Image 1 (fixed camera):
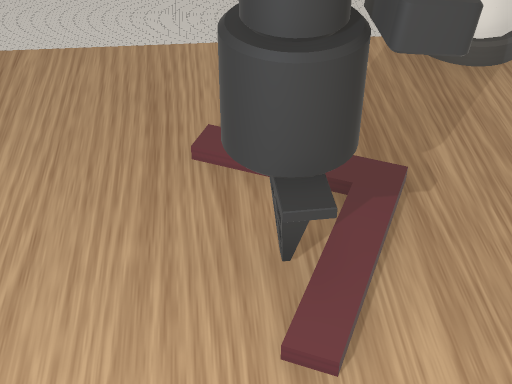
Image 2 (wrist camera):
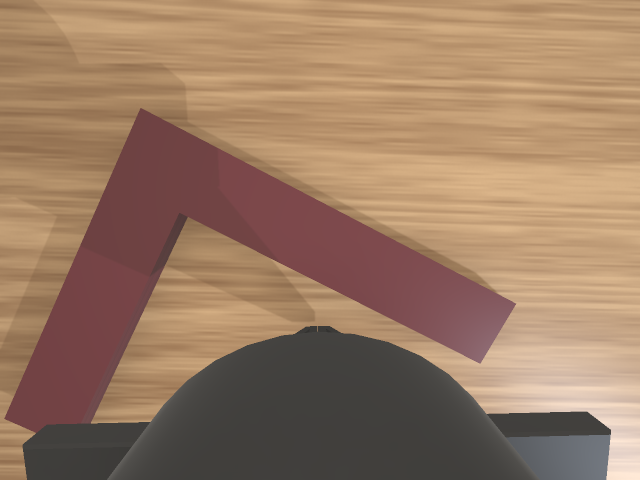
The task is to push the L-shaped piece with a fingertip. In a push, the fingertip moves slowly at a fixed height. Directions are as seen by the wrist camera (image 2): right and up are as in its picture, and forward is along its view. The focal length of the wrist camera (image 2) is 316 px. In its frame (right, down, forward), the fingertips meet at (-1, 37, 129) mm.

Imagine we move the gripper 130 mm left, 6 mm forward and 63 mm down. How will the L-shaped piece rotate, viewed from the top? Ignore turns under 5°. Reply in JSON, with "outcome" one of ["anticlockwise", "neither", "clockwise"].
{"outcome": "neither"}

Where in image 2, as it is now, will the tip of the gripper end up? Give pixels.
(14, 474)

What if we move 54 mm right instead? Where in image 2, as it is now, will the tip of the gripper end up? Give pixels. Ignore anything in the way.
(449, 331)
